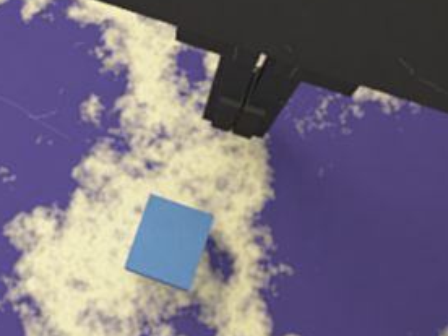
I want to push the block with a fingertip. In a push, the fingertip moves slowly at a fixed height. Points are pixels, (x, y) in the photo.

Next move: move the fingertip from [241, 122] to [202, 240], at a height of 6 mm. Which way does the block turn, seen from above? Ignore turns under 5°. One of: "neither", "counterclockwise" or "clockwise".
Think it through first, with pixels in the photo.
In the photo, it goes mostly down.
The center of mass is at [168, 243].
The push's line passes right of the center of mass.
Pushing down, right of the center of mass, turns it clockwise.
Answer: clockwise
